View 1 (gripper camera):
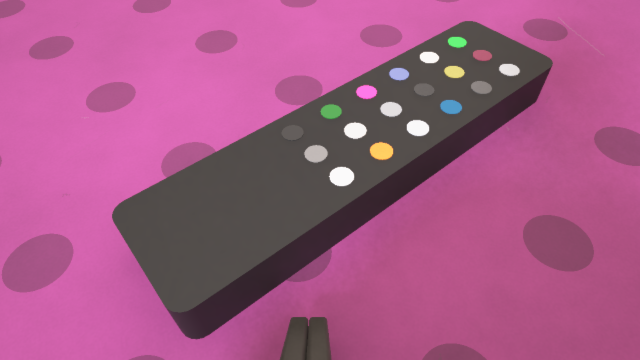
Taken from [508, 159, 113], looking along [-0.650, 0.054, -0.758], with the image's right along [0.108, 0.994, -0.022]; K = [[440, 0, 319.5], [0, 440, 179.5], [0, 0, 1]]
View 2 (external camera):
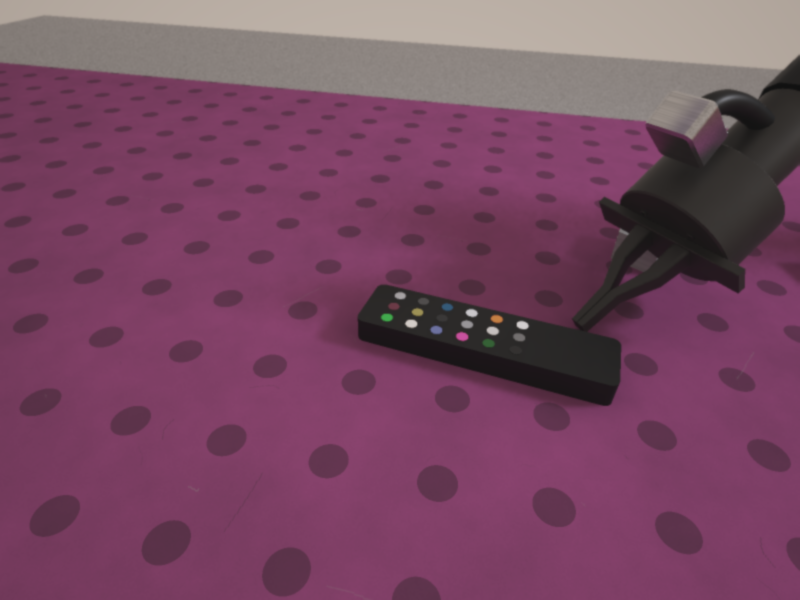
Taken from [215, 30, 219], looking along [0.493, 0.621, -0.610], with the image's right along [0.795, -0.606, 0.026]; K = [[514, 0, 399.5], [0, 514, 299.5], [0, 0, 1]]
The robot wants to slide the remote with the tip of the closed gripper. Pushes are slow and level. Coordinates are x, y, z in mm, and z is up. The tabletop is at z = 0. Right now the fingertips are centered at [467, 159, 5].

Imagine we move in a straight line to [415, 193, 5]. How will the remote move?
It slides along with almost no turn.

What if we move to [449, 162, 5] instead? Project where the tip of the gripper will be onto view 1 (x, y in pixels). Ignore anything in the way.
[315, 271]
